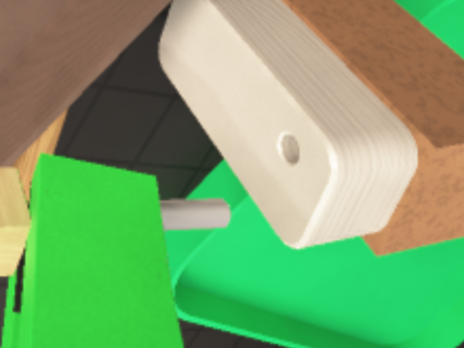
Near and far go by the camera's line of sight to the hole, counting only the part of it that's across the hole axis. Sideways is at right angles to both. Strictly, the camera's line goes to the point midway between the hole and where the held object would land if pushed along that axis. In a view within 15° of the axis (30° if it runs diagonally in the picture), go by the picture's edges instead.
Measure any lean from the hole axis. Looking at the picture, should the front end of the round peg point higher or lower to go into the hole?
higher
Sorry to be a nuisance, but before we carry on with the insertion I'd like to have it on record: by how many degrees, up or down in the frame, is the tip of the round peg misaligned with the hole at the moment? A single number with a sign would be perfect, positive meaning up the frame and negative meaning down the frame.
-6°
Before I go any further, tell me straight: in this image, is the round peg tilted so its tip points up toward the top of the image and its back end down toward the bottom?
No
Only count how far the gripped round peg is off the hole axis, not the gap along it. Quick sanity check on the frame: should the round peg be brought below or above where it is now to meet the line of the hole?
Above
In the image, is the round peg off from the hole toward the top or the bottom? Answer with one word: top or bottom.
bottom
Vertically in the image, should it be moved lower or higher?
Higher
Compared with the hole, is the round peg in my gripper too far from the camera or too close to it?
It's too far from the camera.
